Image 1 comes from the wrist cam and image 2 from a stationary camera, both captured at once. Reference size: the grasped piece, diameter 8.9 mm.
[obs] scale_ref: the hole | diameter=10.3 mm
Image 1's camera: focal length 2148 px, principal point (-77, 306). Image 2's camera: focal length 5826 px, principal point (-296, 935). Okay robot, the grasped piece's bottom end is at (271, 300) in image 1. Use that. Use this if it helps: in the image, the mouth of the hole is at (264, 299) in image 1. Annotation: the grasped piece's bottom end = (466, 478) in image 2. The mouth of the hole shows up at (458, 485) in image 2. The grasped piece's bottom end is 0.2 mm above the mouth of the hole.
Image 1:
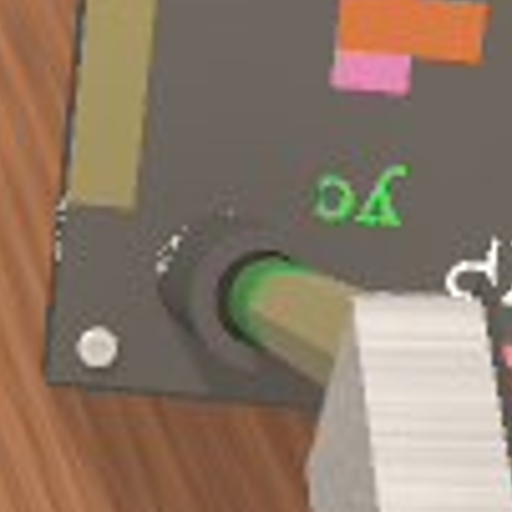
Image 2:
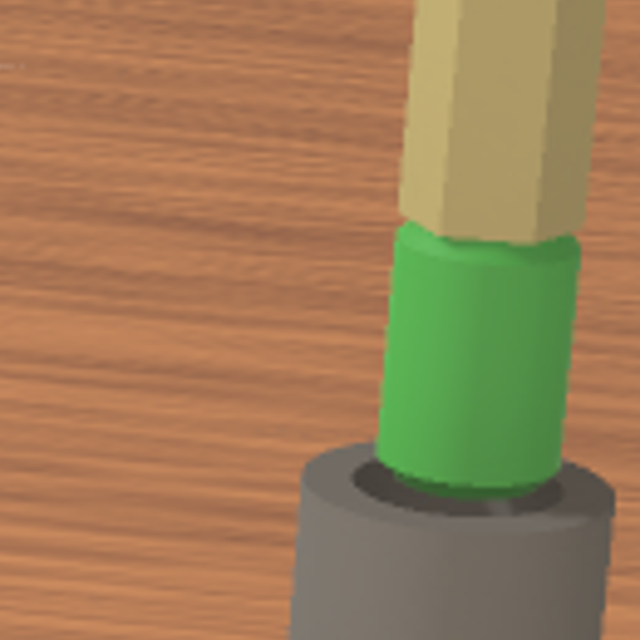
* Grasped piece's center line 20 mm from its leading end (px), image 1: (304, 316)
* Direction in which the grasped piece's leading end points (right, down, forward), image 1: [0.00, -0.08, 1.00]
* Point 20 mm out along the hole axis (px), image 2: (495, 81)
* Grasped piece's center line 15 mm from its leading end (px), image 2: (494, 178)
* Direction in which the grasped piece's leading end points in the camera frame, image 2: [-0.04, 0.93, 0.37]
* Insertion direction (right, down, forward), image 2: [-0.04, 0.93, 0.38]
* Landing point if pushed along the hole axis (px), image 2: (465, 481)
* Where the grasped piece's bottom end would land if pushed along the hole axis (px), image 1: (270, 300)
